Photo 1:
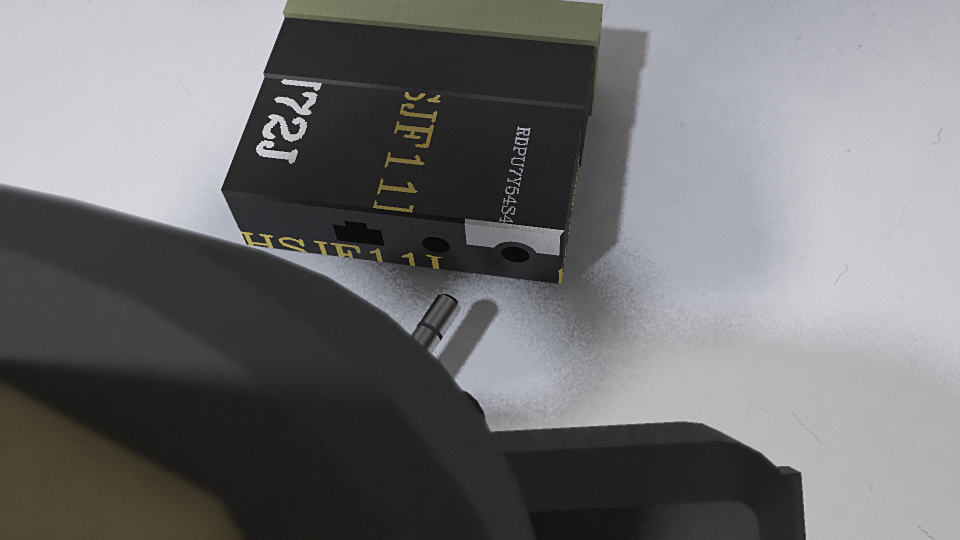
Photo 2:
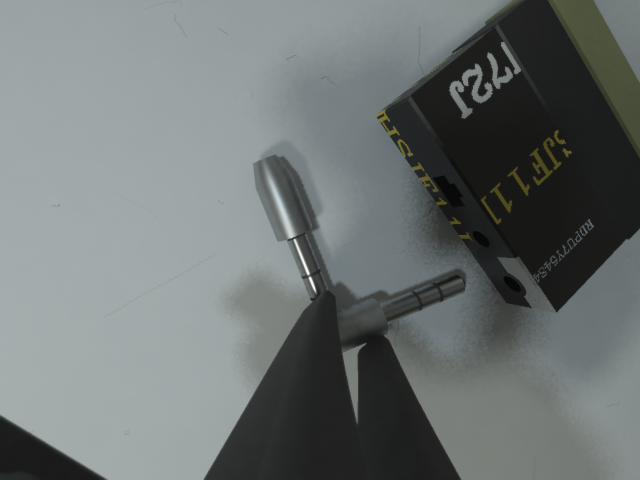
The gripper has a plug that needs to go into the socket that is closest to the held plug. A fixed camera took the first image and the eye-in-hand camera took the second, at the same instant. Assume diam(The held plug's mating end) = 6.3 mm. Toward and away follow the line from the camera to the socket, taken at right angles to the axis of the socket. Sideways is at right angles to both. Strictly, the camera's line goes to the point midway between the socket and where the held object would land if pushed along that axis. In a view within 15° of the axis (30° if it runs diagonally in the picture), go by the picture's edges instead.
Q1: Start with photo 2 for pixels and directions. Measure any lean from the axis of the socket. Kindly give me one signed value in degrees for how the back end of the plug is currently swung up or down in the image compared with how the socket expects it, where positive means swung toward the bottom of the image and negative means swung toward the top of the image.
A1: -19°
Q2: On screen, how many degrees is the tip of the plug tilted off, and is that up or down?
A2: 19°, down
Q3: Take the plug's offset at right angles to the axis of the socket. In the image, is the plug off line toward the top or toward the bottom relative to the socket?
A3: Toward the bottom
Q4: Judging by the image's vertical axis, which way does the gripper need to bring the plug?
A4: Up
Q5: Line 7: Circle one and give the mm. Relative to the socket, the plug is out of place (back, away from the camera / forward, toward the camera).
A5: Back, away from the camera, 2.9 mm
